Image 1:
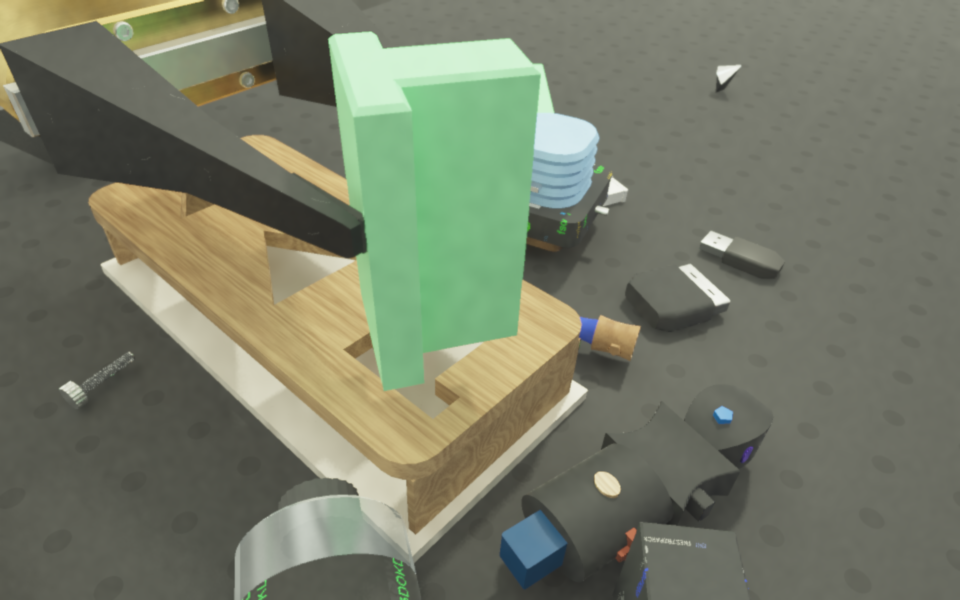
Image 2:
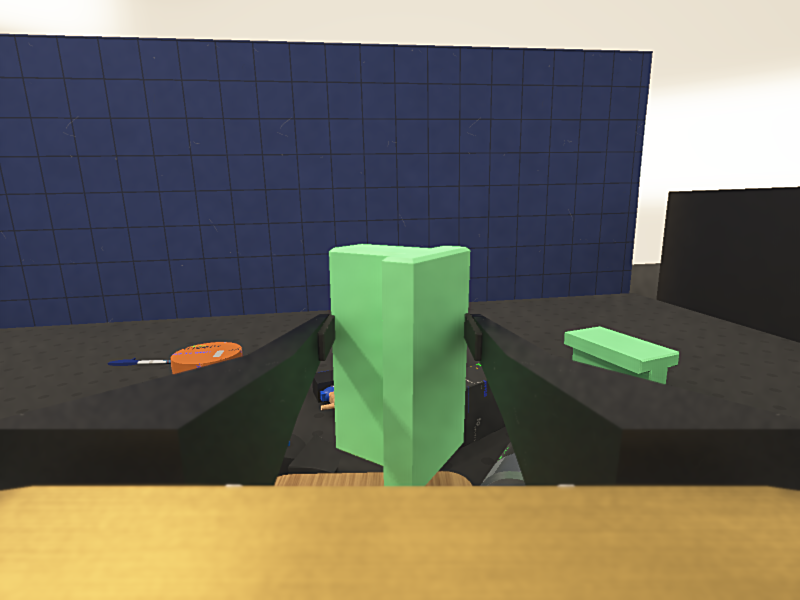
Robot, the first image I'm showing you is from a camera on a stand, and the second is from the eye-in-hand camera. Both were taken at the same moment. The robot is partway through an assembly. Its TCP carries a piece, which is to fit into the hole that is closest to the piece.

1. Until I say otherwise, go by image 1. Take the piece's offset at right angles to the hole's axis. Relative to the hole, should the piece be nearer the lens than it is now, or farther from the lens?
Farther
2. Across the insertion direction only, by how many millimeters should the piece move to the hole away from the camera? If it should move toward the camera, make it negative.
+12.6 mm
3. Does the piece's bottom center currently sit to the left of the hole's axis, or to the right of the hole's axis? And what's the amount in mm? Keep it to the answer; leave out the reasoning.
right, 2.4 mm
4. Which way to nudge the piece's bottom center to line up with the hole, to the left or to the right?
left
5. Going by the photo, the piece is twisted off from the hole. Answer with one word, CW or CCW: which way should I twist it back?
CCW
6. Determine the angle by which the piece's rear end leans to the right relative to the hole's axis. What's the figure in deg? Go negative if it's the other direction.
-1
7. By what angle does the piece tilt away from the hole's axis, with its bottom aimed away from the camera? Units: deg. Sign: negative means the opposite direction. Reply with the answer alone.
1
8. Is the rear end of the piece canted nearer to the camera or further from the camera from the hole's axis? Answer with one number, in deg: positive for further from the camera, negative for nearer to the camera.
-1
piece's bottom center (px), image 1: [441, 329]
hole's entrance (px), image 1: [433, 348]
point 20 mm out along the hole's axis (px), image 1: [432, 300]
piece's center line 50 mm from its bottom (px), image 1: [438, 171]
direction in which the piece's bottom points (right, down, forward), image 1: [-0.02, 0.75, 0.66]
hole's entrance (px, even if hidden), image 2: [373, 522]
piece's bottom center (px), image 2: [393, 454]
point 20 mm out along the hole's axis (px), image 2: [371, 472]
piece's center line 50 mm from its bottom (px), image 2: [392, 324]
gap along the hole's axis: 20.2 mm
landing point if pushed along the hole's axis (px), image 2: [394, 502]
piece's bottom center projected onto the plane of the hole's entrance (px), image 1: [440, 378]
